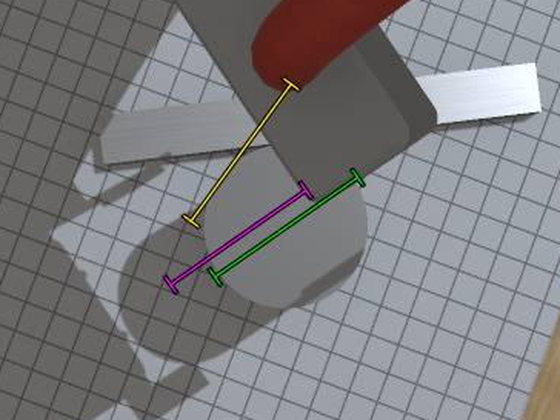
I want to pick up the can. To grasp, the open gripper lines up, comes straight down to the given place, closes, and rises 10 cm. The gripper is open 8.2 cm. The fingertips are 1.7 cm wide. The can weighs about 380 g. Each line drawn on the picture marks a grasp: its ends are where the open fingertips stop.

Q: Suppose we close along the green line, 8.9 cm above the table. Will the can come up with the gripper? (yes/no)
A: yes
